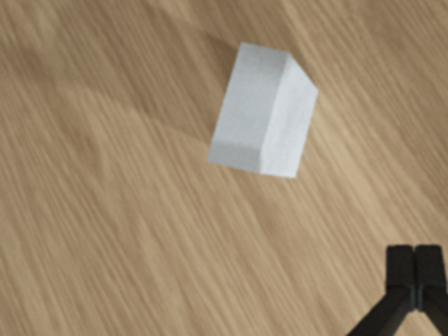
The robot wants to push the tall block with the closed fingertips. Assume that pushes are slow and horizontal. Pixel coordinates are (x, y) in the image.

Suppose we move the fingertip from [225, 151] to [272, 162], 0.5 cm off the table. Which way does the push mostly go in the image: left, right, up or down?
right

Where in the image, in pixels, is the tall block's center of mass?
[272, 119]

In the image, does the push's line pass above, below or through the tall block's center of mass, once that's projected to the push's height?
Below it

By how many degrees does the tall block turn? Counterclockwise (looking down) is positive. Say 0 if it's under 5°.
28
